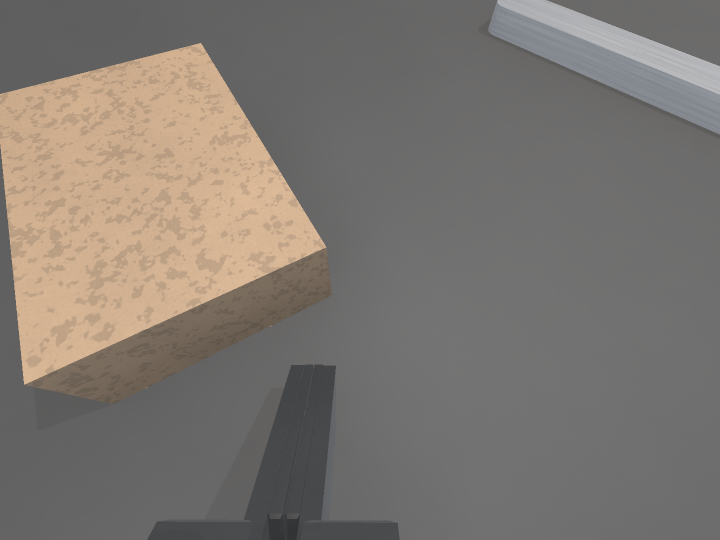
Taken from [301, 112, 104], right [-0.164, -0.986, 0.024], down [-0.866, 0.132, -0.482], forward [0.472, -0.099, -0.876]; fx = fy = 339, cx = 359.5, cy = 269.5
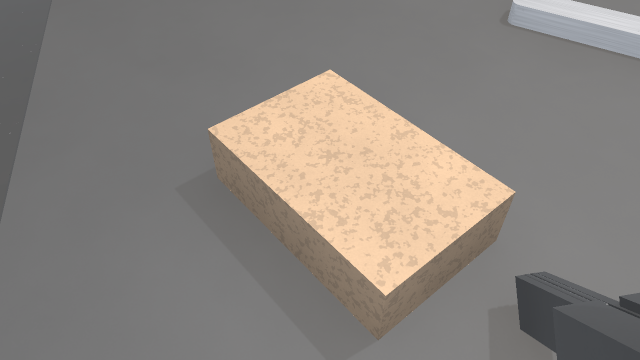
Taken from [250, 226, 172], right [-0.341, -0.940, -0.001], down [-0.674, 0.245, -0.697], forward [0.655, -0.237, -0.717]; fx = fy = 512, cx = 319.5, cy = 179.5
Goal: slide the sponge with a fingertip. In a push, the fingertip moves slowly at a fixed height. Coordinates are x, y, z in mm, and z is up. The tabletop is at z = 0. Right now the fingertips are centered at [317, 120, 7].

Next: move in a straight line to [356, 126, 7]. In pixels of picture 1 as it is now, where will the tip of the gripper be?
[284, 270]

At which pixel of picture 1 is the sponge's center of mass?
[164, 195]

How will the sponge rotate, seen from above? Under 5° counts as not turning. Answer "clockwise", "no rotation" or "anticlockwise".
anticlockwise

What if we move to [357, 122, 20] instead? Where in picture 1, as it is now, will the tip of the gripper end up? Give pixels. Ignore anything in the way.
[290, 245]
